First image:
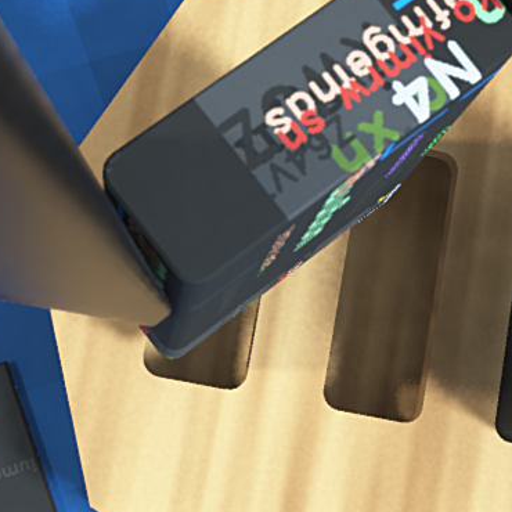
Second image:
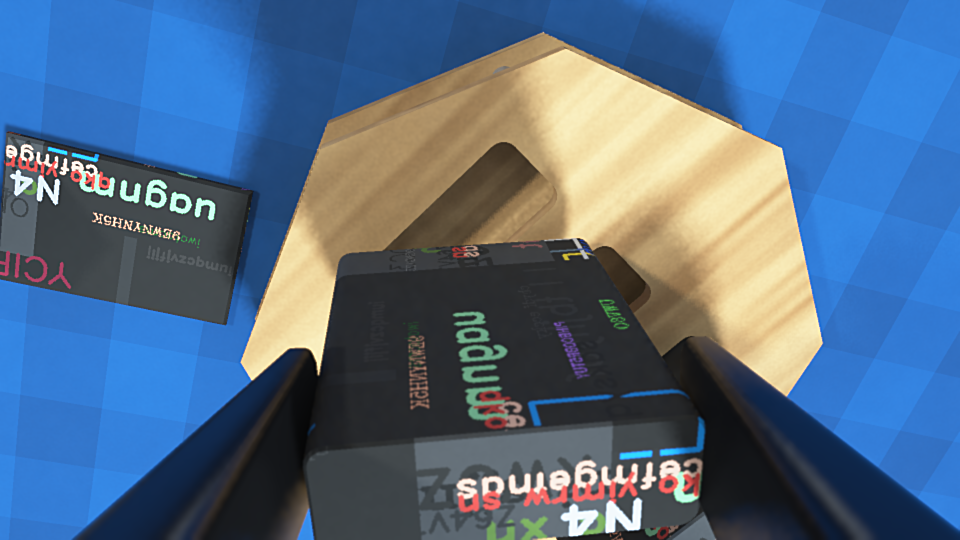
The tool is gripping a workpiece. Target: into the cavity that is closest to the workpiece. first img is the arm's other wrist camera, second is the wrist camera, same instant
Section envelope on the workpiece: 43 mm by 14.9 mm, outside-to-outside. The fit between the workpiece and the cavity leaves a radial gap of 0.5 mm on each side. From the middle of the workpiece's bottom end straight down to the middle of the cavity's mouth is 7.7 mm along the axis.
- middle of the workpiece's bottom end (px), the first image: [255, 236]
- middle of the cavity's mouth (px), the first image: [218, 242]
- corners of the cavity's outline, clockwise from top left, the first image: [193, 95], [293, 117], [244, 393], [139, 373]
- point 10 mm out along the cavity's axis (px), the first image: [225, 227]
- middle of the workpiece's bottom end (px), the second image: [466, 284]
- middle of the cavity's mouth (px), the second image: [444, 250]
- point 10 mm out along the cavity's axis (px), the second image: [448, 273]
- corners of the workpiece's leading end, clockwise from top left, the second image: [336, 252], [589, 236], [587, 314], [345, 332]
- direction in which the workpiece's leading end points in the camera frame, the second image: [-0.10, -0.38, 0.92]
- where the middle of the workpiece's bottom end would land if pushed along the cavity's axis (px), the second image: [462, 266]
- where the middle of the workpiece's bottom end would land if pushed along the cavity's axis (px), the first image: [248, 247]
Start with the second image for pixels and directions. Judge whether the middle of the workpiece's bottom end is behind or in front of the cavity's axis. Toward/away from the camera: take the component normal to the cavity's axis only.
behind
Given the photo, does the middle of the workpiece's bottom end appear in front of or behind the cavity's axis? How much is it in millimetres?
behind, 4 mm
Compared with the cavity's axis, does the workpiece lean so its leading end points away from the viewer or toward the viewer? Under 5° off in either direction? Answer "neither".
neither
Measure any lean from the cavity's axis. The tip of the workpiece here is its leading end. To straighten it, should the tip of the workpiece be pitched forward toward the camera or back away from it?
The tip should be pitched forward toward the camera.
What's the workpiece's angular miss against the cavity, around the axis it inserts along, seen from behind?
42 degrees clockwise
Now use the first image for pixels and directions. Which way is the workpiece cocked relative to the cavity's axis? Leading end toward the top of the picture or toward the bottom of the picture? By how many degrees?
down, 1°
